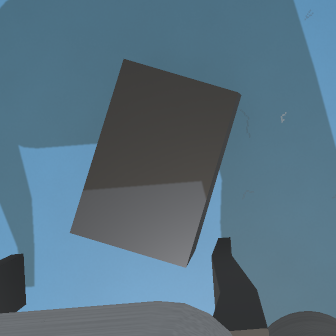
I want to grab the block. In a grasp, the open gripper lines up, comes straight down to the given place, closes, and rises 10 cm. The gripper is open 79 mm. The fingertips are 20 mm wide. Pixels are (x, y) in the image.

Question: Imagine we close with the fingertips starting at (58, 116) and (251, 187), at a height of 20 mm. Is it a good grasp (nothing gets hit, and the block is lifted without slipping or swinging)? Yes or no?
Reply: Yes
